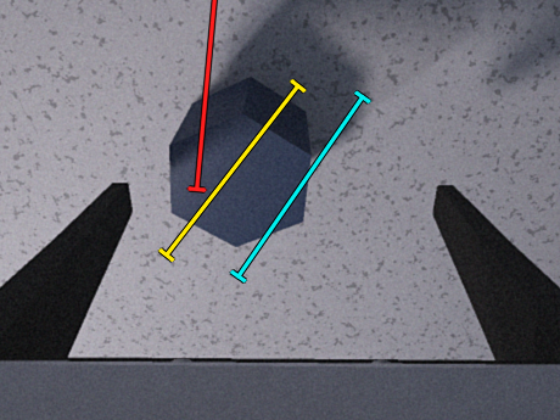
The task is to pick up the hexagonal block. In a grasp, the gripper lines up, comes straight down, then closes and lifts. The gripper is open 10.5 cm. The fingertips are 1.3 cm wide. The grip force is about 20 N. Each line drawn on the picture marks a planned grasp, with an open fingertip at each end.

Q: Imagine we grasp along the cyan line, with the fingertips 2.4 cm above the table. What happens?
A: It slips out as the fingers close.
